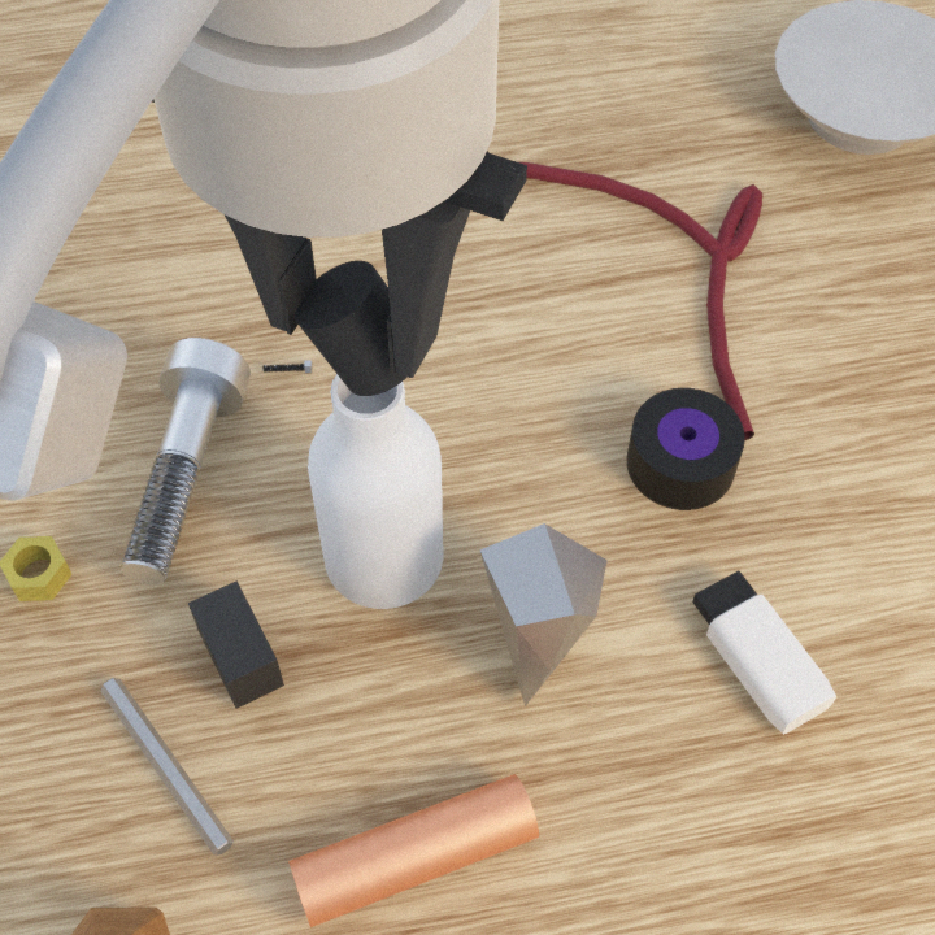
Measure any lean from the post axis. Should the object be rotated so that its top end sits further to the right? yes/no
yes
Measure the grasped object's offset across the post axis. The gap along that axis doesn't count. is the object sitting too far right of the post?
yes
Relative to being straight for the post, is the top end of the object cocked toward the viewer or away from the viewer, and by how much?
Away from the viewer, 16°
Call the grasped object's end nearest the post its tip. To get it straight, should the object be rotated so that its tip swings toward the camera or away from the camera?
Away from the camera
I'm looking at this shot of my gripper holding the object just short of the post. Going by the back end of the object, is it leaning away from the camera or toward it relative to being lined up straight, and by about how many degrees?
Away from the camera, 16°
